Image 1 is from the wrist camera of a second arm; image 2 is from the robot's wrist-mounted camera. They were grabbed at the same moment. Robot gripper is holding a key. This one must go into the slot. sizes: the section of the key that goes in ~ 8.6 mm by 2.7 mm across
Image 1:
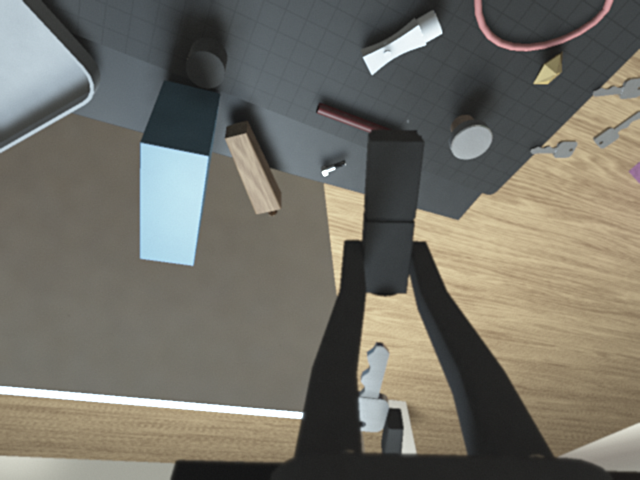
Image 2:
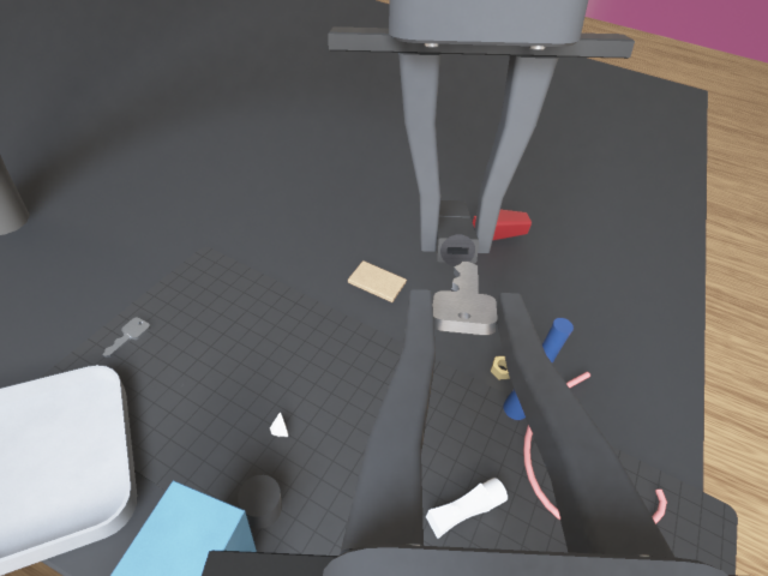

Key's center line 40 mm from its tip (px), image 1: (362, 416)

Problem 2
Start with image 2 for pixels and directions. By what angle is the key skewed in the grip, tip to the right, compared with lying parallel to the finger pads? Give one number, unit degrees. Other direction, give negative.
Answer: 7
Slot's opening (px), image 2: (457, 250)
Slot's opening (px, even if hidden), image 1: (382, 285)
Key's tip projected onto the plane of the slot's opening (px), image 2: (459, 241)
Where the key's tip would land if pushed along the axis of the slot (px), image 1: (384, 291)
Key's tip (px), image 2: (465, 264)

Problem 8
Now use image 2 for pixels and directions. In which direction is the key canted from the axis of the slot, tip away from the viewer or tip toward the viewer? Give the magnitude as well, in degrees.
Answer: Away, 2 degrees
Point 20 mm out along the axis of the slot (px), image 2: (462, 270)

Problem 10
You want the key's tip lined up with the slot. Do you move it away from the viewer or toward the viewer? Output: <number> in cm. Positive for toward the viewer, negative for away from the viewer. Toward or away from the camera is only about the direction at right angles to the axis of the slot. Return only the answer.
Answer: -0.39

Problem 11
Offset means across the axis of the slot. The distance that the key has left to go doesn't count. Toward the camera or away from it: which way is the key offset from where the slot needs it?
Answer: Toward
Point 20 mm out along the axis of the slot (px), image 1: (378, 328)
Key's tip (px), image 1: (379, 344)
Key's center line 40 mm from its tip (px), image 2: (463, 316)

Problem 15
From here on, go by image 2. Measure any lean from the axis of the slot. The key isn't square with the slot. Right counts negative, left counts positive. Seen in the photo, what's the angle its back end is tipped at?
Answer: 7°

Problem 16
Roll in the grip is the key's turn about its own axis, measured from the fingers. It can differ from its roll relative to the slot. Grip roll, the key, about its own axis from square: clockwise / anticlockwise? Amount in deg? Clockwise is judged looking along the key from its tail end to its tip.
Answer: 0 degrees
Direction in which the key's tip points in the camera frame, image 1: [0.13, -0.89, -0.44]

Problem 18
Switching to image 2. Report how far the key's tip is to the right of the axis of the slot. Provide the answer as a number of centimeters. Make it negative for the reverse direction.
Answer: 0.16

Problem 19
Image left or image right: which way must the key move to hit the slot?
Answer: Image left

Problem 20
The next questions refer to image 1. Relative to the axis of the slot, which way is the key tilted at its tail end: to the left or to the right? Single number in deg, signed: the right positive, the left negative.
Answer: -7

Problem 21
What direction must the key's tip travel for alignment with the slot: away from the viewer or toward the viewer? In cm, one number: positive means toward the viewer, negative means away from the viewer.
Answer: -0.41
